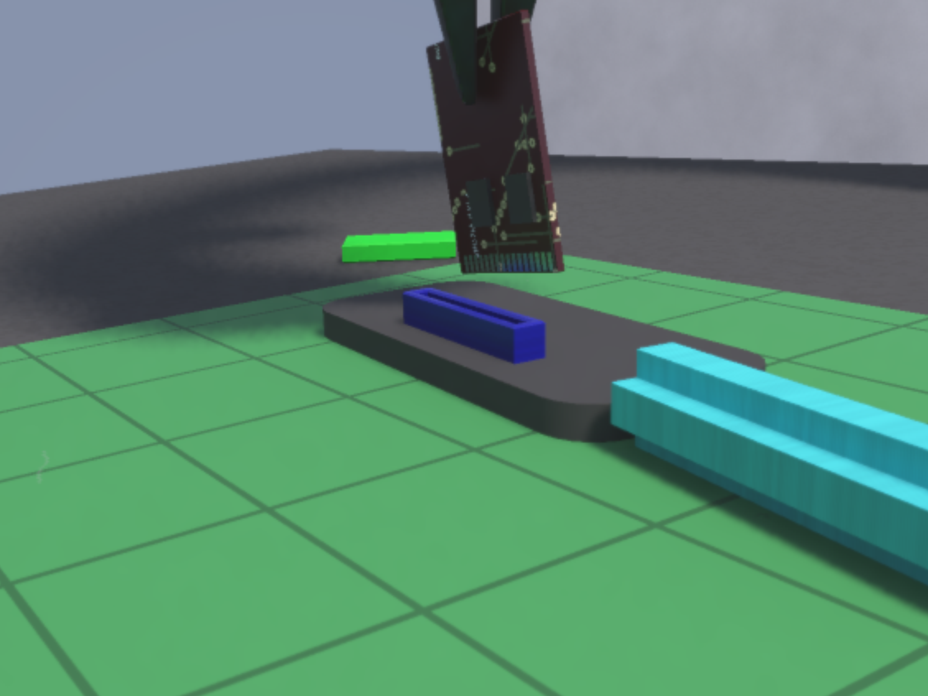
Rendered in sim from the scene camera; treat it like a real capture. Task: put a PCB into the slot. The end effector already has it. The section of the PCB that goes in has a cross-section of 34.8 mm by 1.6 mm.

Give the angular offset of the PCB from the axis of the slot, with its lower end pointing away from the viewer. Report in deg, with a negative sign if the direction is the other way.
-6
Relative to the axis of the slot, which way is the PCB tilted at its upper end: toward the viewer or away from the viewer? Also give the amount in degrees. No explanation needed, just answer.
Away, 6°
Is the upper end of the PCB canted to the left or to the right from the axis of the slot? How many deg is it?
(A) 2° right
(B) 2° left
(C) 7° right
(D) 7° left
D
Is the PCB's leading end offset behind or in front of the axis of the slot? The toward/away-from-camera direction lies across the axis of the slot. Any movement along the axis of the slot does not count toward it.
Behind
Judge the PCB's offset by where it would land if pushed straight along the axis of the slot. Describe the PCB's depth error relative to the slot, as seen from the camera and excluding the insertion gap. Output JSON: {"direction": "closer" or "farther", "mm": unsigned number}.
{"direction": "farther", "mm": 10.8}
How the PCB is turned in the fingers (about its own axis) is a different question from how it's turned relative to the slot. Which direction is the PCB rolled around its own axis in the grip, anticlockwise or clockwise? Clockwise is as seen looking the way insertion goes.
Anticlockwise
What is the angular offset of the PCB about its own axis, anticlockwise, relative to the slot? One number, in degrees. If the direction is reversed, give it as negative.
0
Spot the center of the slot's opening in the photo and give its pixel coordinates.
(468, 305)
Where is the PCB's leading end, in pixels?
(509, 272)
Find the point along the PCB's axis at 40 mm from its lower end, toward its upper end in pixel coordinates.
(479, 73)
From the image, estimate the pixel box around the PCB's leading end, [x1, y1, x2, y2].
[461, 271, 565, 273]
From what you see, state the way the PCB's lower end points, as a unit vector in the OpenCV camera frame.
[0.18, 0.97, 0.16]
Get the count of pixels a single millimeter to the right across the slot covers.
5.1
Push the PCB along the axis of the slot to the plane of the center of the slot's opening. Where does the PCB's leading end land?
(509, 292)
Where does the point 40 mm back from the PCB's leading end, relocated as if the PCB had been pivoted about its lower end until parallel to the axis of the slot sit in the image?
(506, 69)
